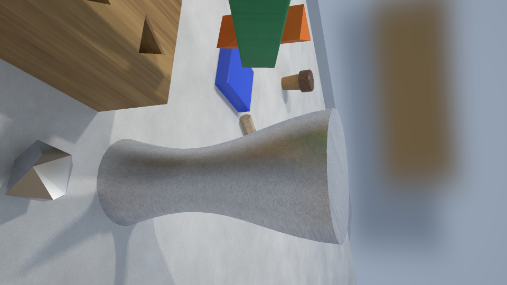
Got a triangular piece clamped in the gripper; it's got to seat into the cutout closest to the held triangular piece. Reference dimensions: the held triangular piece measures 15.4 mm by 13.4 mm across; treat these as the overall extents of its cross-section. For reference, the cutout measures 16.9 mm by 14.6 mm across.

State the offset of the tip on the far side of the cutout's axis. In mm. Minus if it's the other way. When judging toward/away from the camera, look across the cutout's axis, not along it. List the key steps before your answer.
Tip at (224, 37), cutout at (150, 41)
Gap along the axis ≈ 28.6 mm
Pushed straight in, it lands at (166, 47)
Its miss has a component of 14.6 px away from the camera
Scale that way ≈ 1.26 px/mm
Offset = 14.6 / 1.26 = 11.6 mm
Answer: 11.6
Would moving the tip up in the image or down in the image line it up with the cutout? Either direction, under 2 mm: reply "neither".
Up
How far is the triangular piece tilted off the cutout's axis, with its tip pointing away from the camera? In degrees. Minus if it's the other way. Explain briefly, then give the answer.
If it were straight, the triangular piece would be seen about 67° from end-on
It's seen about 62° from end-on
Its tail end leans 67 - 62 = 5° towards the camera, so its tip points away from the camera
Answer: 5
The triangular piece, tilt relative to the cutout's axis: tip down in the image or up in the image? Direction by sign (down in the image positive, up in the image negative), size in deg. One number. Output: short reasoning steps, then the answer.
Tip at (224, 37)
30 mm back along its center line: (291, 29)
If it were straight, that would be at (293, 25)
The difference has a component of 3.9 px down in the image
At about 2.64 px/mm, that's 3.9 / 2.64 = 1.5 mm
Its tail end leans asin(1.5 / 30) = 3° that way, so its tip points up in the image
Answer: -3
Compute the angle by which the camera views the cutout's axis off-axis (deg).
56°
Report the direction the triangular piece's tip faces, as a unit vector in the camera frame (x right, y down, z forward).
[-0.91, -0.01, 0.41]
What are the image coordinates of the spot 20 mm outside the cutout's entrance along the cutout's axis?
(192, 33)
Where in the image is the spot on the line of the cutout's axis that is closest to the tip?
(211, 30)
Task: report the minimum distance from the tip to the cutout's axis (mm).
12.2 mm
